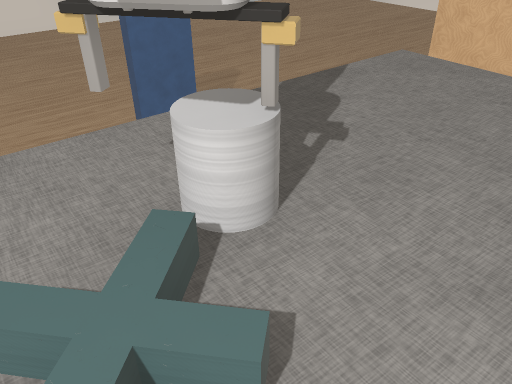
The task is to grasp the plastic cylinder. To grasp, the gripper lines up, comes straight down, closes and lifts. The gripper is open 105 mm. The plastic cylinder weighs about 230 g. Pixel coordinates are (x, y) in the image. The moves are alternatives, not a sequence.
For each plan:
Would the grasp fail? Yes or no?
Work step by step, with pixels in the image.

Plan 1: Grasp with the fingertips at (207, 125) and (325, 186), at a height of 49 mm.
Way in: a finger hits the plastic cylinder at (200, 91).
Answer: Yes

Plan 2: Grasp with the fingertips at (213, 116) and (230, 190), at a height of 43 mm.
Way in: clear.
The fingers overlap it by 28 mm from their tips.
Width at the pads: 67 mm
Once gripped, the pads press on it head-on.
Weight: about 230 g
Center of mass: (228, 158), 4 mm horizontally from the middle of where it's gripped
The pads can hold that.
Answer: No

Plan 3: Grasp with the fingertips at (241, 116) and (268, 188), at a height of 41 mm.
Way in: clear.
The fingers overlap it by 29 mm from their tips.
Width at the pads: 62 mm
Once gripped, the pads press on it about 25° from head-on.
Weight: about 230 g
Center of mass: (228, 158), 17 mm horizontally from the middle of where it's gripped
The pads can hold that.
Answer: No
